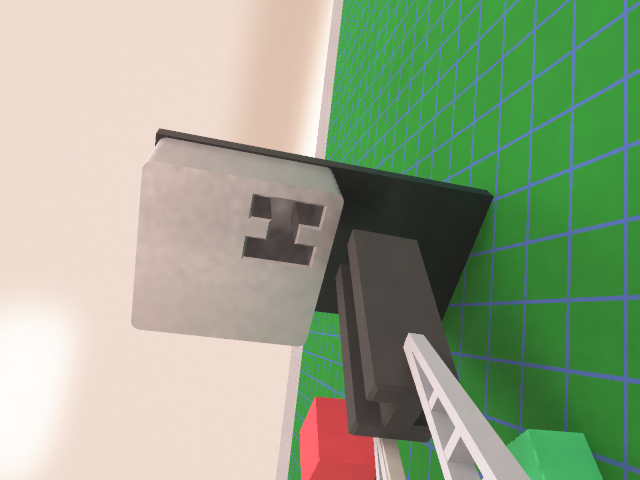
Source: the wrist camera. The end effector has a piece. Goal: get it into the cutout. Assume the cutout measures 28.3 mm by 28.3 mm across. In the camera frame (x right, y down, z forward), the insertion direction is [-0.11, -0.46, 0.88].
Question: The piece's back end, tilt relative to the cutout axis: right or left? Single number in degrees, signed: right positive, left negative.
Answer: -7
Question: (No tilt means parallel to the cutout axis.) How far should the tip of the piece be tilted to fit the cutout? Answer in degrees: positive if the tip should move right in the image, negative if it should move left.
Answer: -7°
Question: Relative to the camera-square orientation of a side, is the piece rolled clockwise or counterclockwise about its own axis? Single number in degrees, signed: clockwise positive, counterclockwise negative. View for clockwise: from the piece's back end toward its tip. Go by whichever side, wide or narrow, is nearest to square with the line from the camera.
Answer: 26
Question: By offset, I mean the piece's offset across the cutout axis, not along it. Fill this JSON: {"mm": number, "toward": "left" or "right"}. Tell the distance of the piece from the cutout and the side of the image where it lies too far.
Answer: {"mm": 34.0, "toward": "right"}
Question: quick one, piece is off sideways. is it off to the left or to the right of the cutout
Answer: to the right
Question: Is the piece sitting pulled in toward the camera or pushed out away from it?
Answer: Pushed out away from the camera, 20.9 mm.
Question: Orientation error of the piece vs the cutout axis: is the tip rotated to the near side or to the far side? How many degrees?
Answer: 9 deg to the near side
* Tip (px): (374, 257)
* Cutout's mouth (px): (283, 233)
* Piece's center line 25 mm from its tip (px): (382, 299)
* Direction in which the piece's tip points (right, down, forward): [-0.03, -0.62, 0.78]
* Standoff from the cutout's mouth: 4.0 mm
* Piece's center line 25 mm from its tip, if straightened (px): (388, 290)
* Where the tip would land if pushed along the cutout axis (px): (372, 252)
